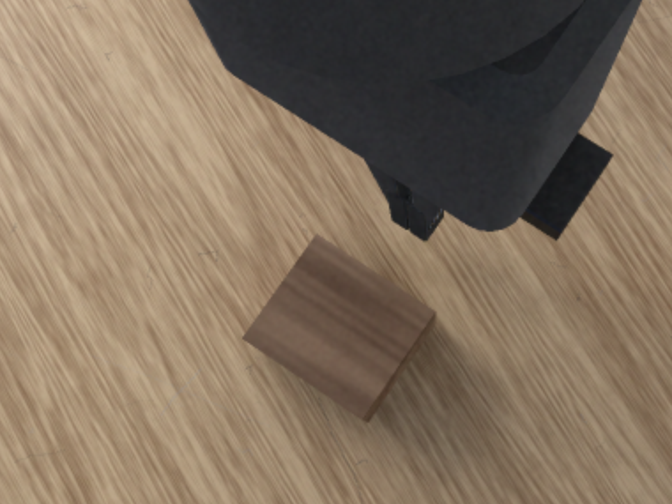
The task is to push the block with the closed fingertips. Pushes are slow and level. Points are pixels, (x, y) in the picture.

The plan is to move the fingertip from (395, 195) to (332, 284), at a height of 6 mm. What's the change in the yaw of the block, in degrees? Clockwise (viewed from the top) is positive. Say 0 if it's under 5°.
-11

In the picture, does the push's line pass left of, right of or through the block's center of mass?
Left of it

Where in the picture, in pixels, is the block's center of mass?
(343, 330)

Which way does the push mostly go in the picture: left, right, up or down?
down
